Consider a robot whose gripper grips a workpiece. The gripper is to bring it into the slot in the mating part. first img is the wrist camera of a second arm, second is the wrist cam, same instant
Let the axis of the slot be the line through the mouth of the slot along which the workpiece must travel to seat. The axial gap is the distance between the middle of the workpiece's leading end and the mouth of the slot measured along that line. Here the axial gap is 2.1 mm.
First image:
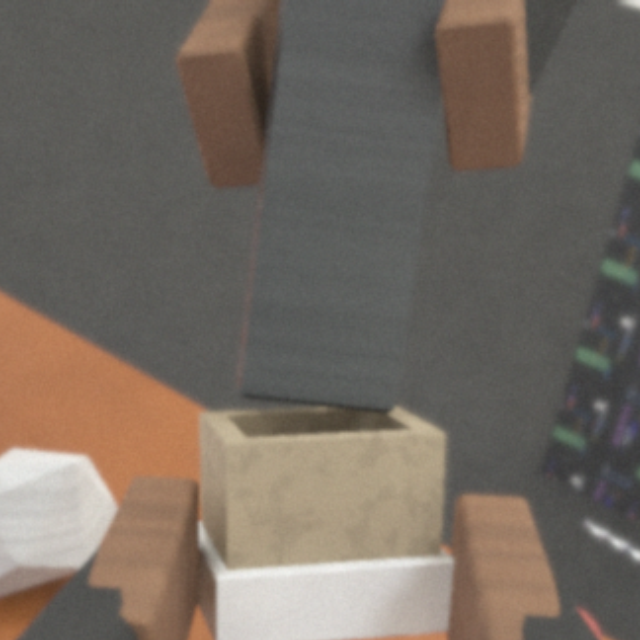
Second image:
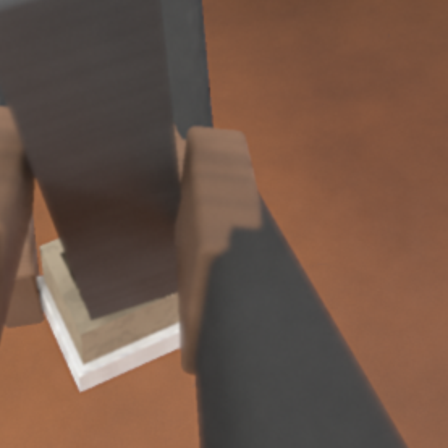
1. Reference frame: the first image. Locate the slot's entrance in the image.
(316,422)
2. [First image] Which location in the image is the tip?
(311,399)
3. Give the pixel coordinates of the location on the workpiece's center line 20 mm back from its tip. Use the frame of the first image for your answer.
(333,234)
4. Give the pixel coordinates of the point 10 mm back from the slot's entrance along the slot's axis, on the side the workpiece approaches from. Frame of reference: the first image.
(317,339)
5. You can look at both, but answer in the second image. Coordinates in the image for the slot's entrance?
(123,262)
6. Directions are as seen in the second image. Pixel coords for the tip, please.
(131,276)
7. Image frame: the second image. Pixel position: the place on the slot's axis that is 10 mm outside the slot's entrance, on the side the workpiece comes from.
(124,236)
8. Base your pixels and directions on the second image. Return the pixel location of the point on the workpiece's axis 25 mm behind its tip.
(116,214)
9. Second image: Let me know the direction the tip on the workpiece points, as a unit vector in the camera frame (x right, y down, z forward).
[0.16, 0.55, 0.82]
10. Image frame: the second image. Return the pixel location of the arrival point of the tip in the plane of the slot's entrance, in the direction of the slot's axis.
(131,281)
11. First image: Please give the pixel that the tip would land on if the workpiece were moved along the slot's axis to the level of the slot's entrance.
(311,416)
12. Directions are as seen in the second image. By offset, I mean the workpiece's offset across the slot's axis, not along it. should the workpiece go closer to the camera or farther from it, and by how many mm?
farther from the camera, 3.7 mm
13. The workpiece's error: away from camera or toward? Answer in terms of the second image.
Toward the camera.
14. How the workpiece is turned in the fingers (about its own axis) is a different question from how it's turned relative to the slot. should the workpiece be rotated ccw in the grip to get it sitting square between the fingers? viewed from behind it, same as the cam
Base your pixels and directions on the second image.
no
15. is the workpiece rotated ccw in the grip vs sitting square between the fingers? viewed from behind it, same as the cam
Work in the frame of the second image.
yes
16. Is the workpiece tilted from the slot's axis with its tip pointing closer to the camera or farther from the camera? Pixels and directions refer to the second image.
farther
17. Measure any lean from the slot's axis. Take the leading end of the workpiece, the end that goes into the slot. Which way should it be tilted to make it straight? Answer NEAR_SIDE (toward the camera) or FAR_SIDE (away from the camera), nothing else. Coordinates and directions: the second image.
NEAR_SIDE
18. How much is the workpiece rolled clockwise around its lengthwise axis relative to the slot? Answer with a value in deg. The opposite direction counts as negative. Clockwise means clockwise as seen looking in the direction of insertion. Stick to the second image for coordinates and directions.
+8
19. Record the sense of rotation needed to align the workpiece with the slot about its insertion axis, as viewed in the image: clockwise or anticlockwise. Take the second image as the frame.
anticlockwise
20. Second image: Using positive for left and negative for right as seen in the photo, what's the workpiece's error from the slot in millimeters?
-1.5 mm
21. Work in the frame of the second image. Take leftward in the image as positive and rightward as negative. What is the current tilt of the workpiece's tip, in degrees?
-6°
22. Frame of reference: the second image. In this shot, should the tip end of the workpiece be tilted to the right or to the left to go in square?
It should be tilted to the left.
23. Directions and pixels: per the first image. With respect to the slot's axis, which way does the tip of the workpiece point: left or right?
left
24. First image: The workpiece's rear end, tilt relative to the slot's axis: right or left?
right
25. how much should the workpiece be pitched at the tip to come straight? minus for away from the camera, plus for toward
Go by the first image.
-2°
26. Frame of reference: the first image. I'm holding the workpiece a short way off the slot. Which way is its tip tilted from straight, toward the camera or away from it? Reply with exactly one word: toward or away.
toward
